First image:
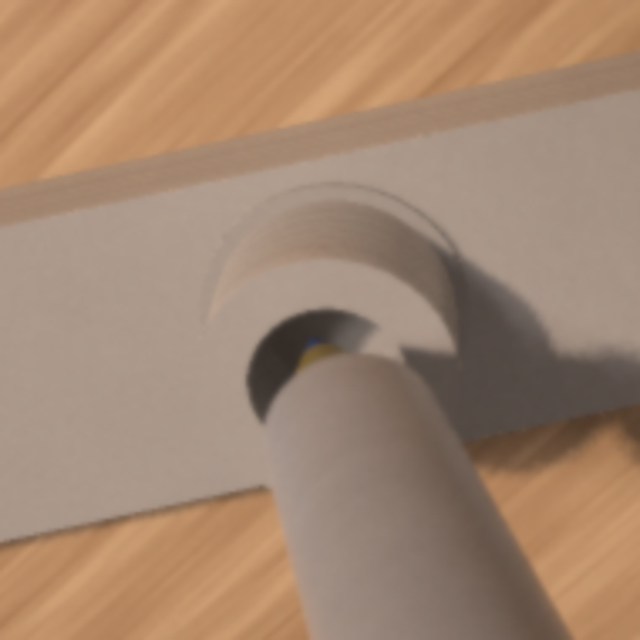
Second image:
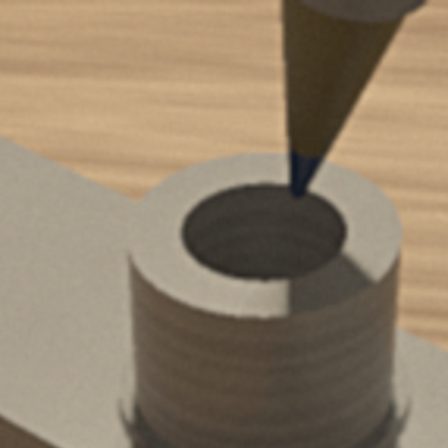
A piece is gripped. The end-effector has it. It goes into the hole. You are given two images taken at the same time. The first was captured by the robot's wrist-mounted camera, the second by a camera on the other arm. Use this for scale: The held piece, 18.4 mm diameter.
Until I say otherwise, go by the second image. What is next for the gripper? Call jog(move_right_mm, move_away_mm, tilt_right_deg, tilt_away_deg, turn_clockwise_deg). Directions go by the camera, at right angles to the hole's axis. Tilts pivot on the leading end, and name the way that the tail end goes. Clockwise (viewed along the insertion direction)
jog(-3.8, -4.6, -10, 5, 0)

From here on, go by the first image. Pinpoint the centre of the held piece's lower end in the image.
[315, 345]

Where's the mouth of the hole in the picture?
[327, 383]

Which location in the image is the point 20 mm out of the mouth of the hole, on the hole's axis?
[319, 456]

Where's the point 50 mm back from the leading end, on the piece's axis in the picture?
[383, 511]

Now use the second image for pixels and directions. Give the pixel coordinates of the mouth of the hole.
[263, 231]

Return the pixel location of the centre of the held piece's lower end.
[296, 193]

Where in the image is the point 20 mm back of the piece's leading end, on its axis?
[330, 54]

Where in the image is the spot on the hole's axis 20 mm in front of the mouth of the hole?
[264, 81]

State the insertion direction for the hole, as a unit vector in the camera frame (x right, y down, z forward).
[0.03, 0.66, 0.75]

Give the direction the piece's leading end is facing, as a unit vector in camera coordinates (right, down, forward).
[-0.14, 0.58, 0.81]

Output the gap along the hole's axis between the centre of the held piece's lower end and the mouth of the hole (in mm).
2.0 mm

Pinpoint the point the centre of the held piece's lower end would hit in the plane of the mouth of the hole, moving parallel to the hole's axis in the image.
[296, 207]

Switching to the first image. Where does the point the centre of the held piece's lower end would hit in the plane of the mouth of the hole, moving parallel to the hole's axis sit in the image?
[316, 339]

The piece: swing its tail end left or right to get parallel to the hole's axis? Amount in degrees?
Left, 10°

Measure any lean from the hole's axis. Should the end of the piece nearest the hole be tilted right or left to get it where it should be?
right
